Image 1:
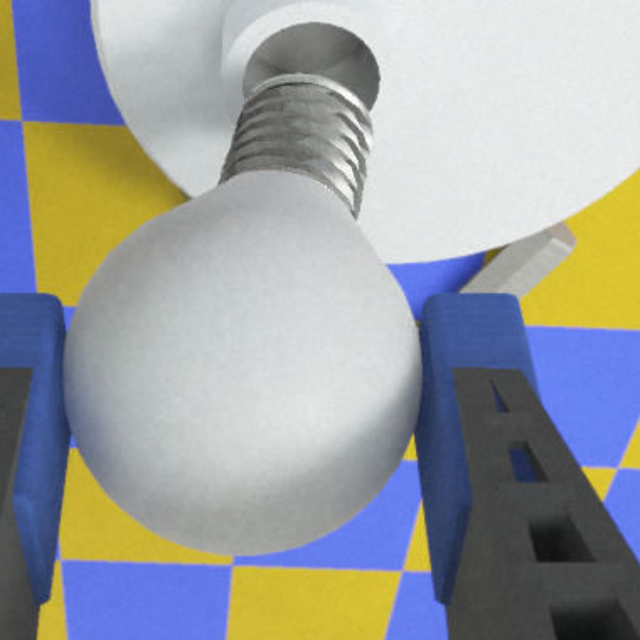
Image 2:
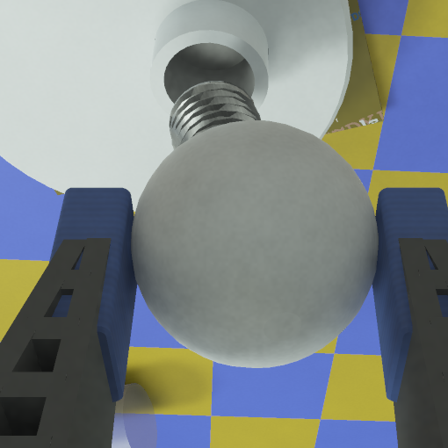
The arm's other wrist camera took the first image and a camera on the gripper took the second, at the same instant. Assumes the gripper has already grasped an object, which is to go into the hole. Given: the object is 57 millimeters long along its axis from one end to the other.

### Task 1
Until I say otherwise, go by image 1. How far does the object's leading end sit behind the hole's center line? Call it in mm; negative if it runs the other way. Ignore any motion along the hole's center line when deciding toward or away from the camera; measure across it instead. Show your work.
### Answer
Image 1: leading end at (307, 125), hole at (311, 84)
Image 2: leading end at (212, 119), hole at (209, 82)
Let g be the gap along the axis, d the offset away from image 1's camera, and s the offset to the right in image 1
s ≈ -0.8 mm
In image 1 it looks 4.7 mm out along the axis: 0.54 g + 0.84 d = 4.7
In image 2 it looks 6.7 mm out along the axis: 0.58 g - 0.8 d + 0.15 s = 6.7
Solving: g = 10.3 mm, d = -1.0 mm
Final answer: -1.0

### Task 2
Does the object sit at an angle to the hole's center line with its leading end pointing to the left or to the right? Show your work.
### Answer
Leading end at (307, 125)
50 mm back along its center line: (219, 465)
If it were straight, that would be at (326, 431)
The difference has a component of 112.2 px to the left
At about 10.37 px/mm, that's 112.2 / 10.37 = 10.8 mm
Its back end leans asin(10.8 / 50) = 12° that way, so its leading end points to the right
Final answer: Right

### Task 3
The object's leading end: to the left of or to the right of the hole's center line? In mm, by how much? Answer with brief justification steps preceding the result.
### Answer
Leading end at (307, 125), hole at (311, 84)
Gap along the axis ≈ 10.4 mm
Pushed straight in, it lands at (304, 77)
Its miss has a component of 6.3 px to the left
Scale that way ≈ 7.84 px/mm
Offset = 6.3 / 7.84 = 0.8 mm
Final answer: Left, 0.8 mm

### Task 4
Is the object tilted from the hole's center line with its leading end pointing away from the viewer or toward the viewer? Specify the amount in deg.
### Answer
Toward, 7°

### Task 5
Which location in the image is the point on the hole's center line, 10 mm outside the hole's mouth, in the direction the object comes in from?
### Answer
(314, 129)

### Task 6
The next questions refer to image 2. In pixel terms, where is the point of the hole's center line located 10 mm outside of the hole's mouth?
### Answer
(207, 113)

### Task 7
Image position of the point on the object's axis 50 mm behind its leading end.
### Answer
(271, 292)

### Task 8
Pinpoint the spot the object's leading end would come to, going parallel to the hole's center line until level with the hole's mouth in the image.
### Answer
(214, 86)

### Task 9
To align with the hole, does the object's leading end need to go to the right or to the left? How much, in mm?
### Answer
Left, 1.0 mm

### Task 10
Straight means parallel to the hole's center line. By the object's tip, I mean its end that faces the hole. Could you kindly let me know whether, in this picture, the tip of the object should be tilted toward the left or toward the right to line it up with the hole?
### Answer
The tip should be tilted toward the right.

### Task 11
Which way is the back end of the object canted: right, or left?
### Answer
It's canted right.
